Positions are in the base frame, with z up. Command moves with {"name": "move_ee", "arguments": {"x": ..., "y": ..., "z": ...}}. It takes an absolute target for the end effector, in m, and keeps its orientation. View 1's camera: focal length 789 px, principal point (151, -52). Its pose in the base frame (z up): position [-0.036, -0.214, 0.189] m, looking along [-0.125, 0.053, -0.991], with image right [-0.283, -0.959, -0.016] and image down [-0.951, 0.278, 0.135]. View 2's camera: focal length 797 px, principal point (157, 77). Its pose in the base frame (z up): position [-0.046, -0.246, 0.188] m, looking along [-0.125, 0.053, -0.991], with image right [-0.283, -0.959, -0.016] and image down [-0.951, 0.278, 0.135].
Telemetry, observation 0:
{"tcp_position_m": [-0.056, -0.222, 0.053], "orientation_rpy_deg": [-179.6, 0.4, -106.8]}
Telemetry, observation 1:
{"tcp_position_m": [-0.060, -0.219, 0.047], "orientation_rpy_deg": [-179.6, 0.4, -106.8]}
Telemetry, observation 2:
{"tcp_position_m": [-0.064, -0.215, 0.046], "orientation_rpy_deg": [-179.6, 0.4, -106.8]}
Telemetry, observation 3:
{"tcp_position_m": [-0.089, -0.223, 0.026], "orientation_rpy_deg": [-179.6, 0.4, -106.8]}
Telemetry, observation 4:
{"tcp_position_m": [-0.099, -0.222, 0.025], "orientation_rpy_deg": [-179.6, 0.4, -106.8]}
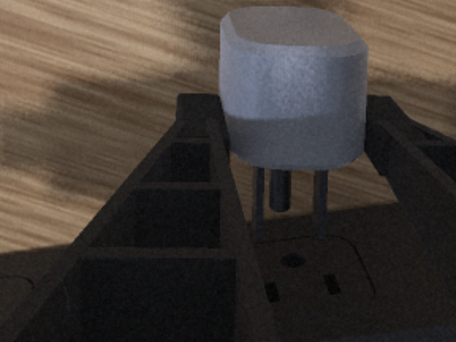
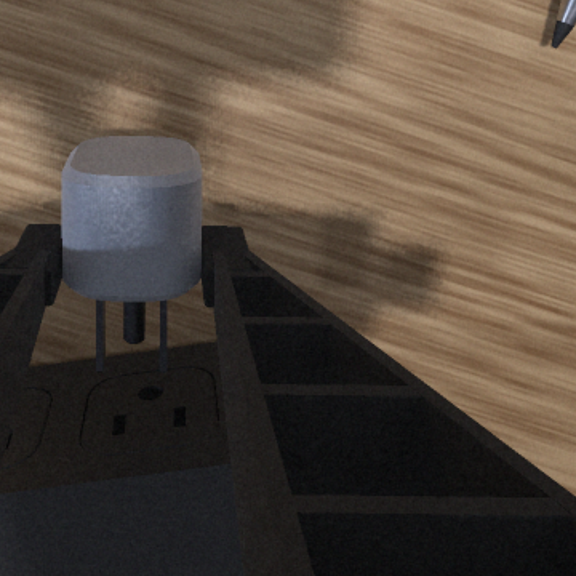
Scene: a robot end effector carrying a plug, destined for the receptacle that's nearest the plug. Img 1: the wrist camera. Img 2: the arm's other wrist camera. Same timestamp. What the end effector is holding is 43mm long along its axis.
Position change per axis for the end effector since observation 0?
[-0.043, 0.000, -0.028]

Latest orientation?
[-179.6, 0.4, -106.8]

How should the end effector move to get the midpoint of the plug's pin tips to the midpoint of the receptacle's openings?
{"name": "move_ee", "arguments": {"x": -0.112, "y": -0.222, "z": 0.024}}
